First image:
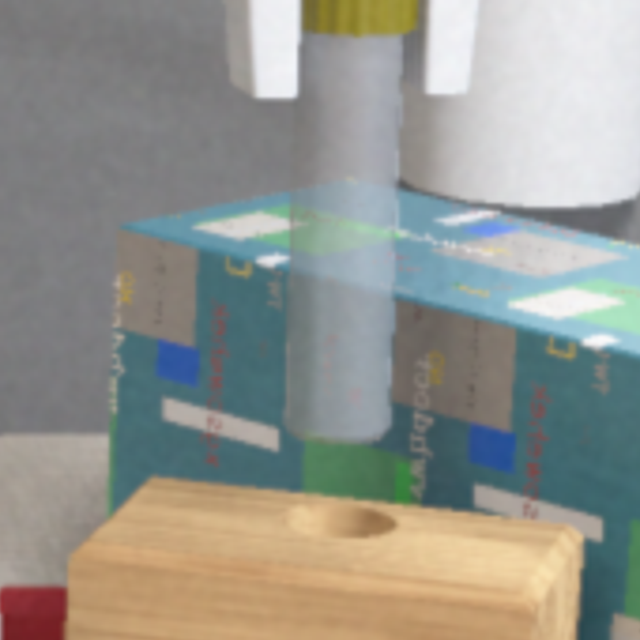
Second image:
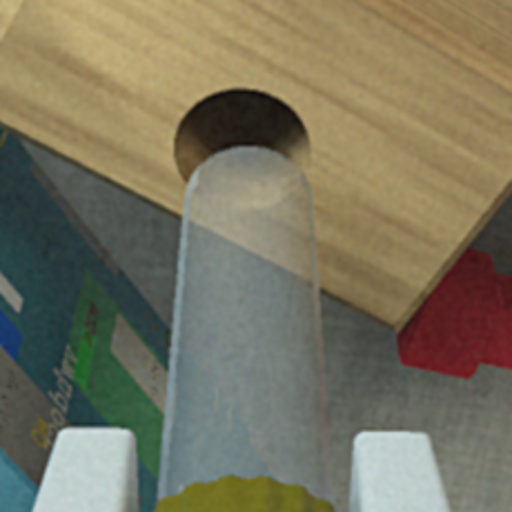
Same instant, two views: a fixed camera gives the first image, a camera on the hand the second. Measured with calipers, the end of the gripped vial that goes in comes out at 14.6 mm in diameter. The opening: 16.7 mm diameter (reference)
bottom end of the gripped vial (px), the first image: [336, 432]
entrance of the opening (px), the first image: [338, 521]
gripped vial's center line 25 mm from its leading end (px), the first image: [342, 255]
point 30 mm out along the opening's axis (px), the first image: [349, 313]
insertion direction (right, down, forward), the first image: [-0.06, 0.93, 0.36]
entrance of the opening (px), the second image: [242, 151]
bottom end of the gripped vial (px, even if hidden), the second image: [249, 200]
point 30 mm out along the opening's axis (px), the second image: [233, 286]
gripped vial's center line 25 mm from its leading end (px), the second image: [247, 328]
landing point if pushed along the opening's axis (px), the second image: [251, 146]
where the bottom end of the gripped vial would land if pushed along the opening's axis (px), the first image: [331, 523]
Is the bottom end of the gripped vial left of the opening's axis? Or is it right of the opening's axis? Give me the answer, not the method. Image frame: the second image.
right
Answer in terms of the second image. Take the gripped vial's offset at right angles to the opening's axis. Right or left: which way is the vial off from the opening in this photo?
It's off to the right.
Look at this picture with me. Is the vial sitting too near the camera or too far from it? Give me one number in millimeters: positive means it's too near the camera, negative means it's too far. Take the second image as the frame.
+1 mm
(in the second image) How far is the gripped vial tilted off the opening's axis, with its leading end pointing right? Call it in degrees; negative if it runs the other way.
-1
